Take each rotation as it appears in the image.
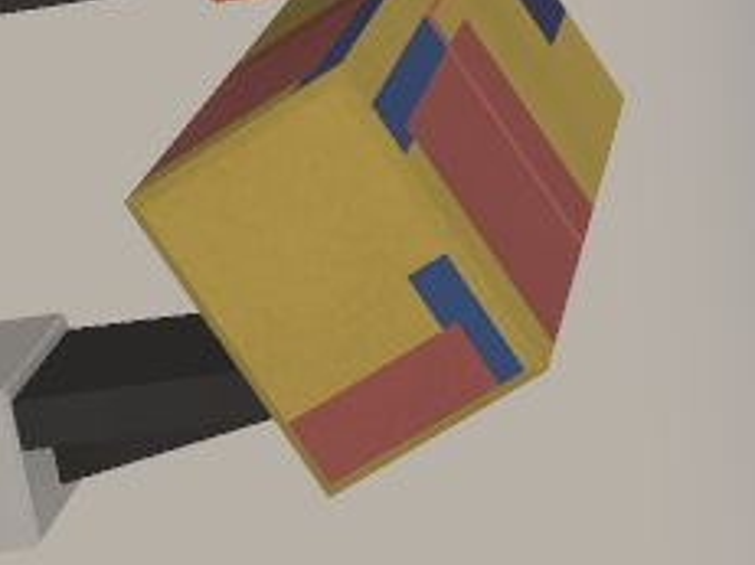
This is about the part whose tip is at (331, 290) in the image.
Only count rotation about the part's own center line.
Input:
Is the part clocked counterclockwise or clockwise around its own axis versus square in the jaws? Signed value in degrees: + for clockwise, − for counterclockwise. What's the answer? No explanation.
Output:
-24
